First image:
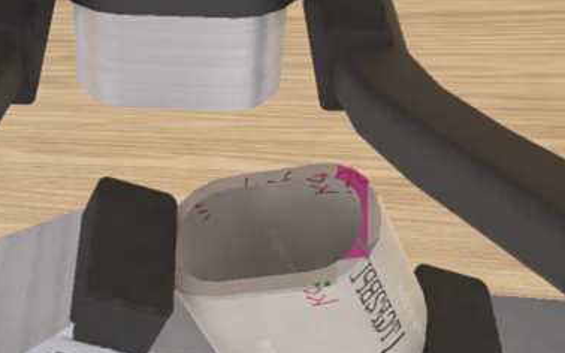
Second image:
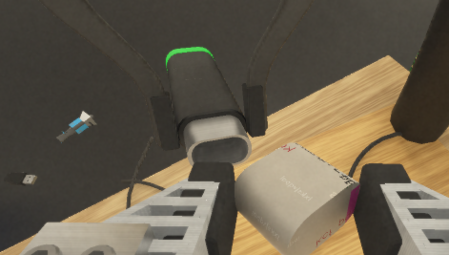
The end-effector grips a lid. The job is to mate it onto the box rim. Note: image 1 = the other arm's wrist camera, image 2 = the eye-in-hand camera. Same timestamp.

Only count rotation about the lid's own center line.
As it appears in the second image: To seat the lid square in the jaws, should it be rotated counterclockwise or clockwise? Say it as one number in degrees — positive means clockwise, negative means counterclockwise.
+4
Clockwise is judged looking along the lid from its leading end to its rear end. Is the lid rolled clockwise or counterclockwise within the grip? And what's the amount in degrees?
clockwise, 4 degrees
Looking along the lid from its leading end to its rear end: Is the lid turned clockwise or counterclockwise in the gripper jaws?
clockwise
